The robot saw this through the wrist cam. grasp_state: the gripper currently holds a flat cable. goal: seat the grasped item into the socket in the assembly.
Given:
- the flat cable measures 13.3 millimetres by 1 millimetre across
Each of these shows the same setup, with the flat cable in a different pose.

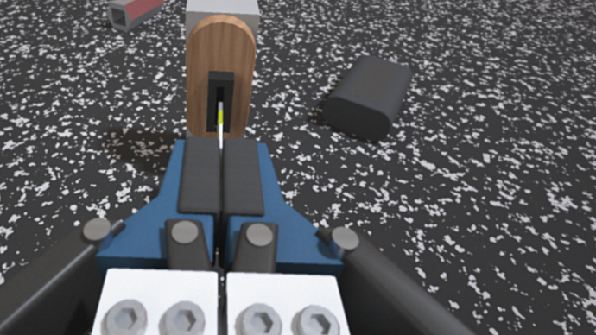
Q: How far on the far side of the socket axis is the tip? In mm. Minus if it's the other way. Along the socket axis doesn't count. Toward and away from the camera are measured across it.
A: 0.0
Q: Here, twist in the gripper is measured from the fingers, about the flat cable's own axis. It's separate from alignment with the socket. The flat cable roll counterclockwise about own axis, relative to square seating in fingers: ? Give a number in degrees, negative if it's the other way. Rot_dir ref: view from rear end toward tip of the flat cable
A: 0
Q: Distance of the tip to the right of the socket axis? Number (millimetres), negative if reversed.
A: 0.0
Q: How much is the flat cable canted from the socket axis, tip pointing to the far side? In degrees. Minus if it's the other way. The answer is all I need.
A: 0
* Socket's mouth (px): [219, 107]
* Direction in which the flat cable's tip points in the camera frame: [0.01, -0.62, 0.78]
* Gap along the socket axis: 6.6 mm

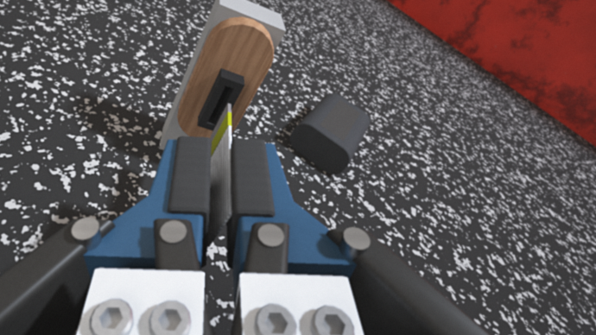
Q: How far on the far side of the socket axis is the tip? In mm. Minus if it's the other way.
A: 0.1
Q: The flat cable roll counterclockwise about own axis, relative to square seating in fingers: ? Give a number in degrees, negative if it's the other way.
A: -19
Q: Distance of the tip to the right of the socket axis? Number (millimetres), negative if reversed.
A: 0.2
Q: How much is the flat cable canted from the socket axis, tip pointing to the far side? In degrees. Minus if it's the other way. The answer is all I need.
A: 0
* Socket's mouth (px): [219, 106]
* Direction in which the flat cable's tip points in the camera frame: [0.01, -0.62, 0.78]
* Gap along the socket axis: 7.0 mm

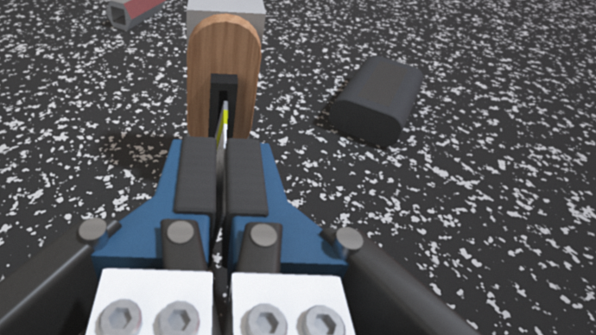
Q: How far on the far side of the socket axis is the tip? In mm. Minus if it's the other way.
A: 2.1
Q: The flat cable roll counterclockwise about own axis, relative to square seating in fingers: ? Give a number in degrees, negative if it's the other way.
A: -8
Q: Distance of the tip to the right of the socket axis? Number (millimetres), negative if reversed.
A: -0.3
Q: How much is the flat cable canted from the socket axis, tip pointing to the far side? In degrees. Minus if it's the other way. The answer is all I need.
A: -2
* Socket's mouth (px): [222, 112]
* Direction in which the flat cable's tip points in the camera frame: [0.03, -0.65, 0.76]
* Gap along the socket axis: 0.4 mm

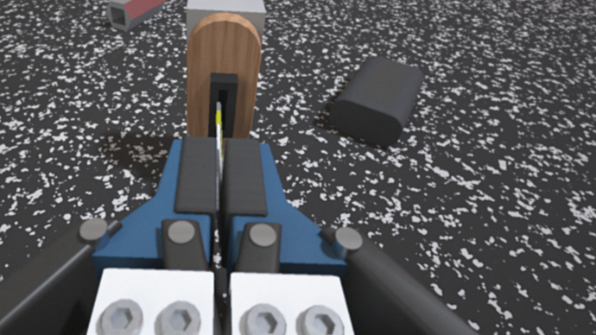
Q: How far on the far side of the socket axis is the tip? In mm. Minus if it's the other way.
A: 3.1
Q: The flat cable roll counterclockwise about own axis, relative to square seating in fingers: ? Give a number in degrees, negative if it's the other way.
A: 5
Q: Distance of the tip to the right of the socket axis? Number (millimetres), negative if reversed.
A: -0.7
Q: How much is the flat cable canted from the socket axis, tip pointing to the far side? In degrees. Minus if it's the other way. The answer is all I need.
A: 0
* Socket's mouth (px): [222, 111]
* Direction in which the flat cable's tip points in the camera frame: [0.01, -0.62, 0.78]
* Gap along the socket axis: 0.1 mm

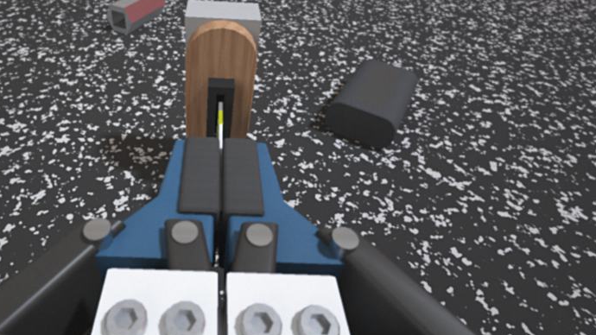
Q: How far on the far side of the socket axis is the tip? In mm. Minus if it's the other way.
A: 0.0
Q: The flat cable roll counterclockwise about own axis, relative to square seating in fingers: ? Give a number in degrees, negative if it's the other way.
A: 0
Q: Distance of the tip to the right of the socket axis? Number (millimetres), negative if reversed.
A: 0.0
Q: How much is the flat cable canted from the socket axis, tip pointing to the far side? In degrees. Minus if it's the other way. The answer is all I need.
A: 0
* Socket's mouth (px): [219, 115]
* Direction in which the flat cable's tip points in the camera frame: [0.01, -0.62, 0.78]
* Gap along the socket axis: 2.6 mm

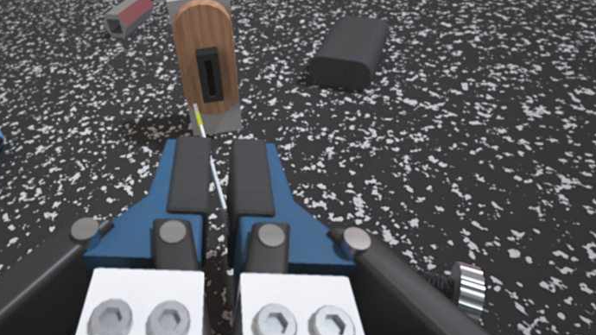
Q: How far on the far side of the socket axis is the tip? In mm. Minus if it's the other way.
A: -2.8
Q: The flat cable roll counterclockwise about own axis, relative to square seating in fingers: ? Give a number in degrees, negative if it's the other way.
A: 11
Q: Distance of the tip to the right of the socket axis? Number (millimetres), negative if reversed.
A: -5.0
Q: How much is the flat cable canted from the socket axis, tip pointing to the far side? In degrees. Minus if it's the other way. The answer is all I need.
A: 0
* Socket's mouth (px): [210, 79]
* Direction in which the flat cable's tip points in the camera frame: [-0.21, -0.60, 0.77]
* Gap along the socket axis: 27.7 mm

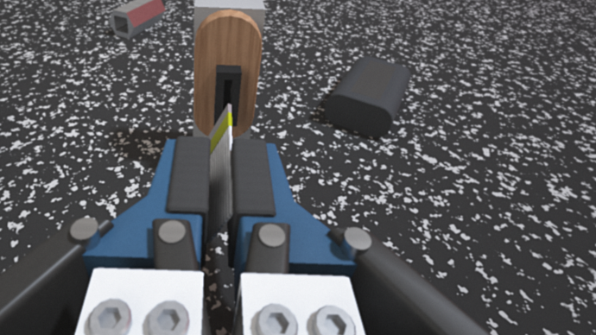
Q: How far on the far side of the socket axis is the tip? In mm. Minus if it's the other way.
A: 0.3
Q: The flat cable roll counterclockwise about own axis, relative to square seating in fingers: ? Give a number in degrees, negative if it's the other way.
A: -23
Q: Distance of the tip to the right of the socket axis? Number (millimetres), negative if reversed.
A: -2.6
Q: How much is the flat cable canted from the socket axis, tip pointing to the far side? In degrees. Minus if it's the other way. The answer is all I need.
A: -2
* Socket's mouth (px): [227, 100]
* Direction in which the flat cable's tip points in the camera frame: [0.01, -0.62, 0.78]
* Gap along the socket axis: 10.2 mm

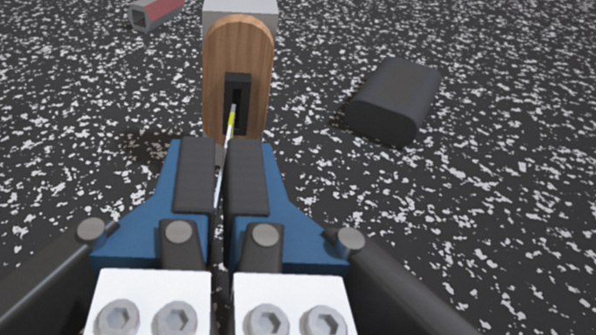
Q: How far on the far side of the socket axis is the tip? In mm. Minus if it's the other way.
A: 2.1
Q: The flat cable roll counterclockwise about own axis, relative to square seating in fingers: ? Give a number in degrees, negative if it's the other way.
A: 0
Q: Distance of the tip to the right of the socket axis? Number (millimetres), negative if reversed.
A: -1.0
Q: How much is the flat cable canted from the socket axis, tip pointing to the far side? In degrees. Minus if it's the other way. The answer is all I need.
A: 2
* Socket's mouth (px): [235, 109]
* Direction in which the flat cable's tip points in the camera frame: [0.14, -0.59, 0.80]
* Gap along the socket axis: 3.7 mm
